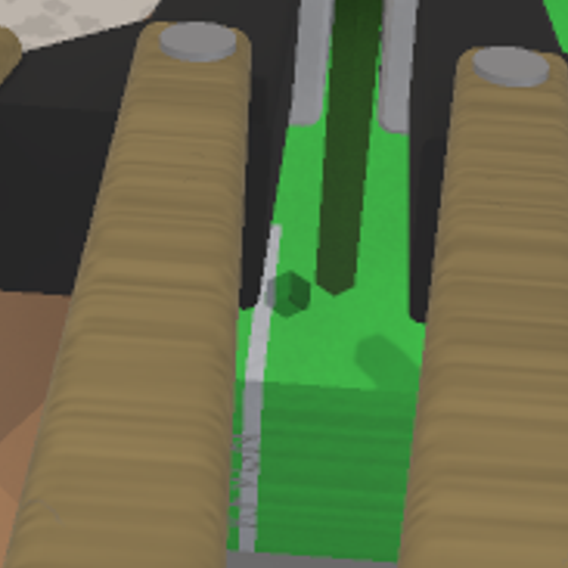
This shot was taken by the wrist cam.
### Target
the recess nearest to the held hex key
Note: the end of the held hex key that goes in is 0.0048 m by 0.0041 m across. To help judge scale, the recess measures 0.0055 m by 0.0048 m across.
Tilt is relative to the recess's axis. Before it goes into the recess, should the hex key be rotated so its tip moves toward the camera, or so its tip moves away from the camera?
It should be rotated so its tip moves toward the camera.

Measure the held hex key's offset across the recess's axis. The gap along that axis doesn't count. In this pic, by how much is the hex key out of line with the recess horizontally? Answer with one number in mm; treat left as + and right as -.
-4.9 mm

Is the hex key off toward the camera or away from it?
toward
